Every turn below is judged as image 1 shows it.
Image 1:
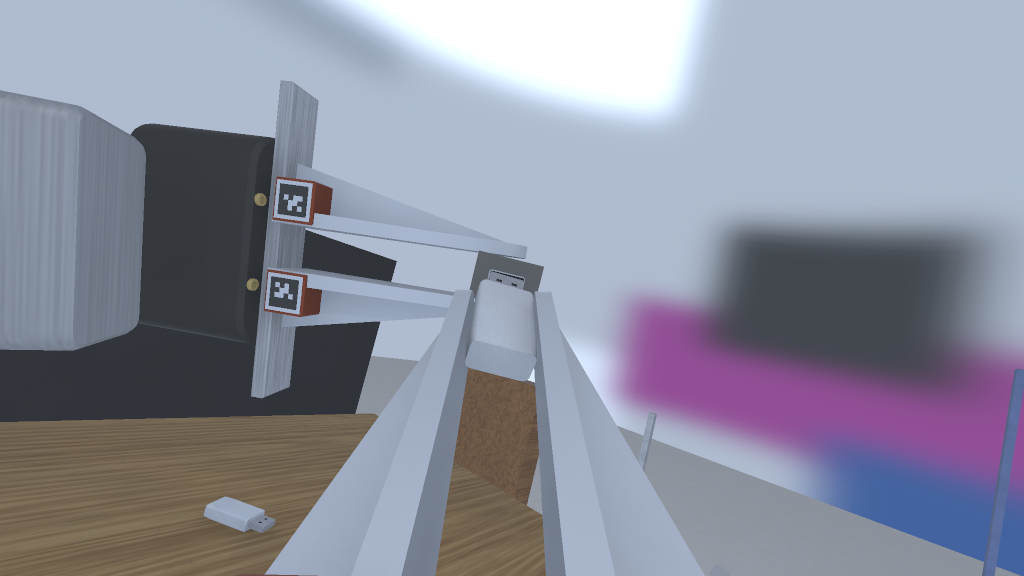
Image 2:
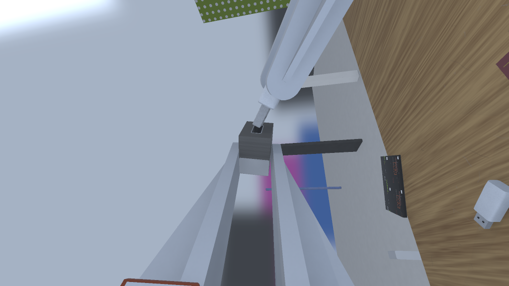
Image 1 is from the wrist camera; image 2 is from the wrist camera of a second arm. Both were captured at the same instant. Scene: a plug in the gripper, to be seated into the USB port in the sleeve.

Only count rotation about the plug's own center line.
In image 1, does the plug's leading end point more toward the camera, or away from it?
Away

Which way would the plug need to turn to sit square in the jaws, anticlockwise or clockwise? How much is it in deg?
Anticlockwise, 16.5 degrees

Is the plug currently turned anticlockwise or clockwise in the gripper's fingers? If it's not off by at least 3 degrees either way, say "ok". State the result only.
Clockwise
